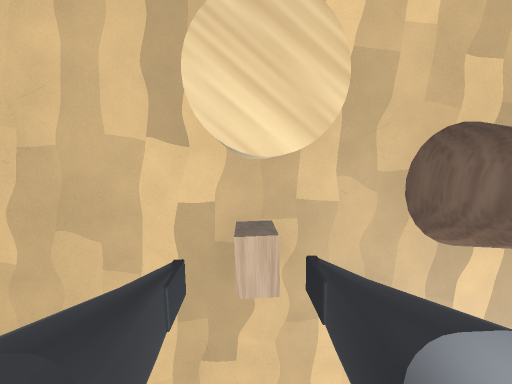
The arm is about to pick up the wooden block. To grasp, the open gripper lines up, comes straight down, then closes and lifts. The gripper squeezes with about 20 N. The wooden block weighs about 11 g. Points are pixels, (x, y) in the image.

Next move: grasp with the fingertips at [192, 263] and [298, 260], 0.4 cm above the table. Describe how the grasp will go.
It's held firmly, and lifts cleanly.
